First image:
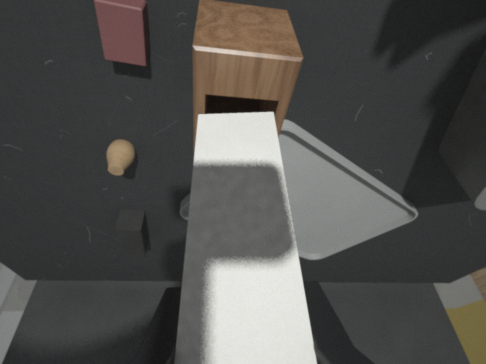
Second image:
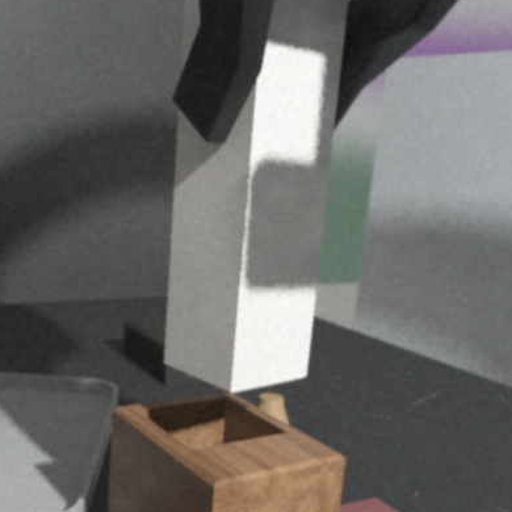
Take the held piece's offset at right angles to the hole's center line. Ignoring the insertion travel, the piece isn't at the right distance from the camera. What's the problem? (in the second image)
It's too close to the camera.
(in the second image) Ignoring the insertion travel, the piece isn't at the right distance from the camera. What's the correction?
Move it farther from the camera.
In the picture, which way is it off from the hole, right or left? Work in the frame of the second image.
right
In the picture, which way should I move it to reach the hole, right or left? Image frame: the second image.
left
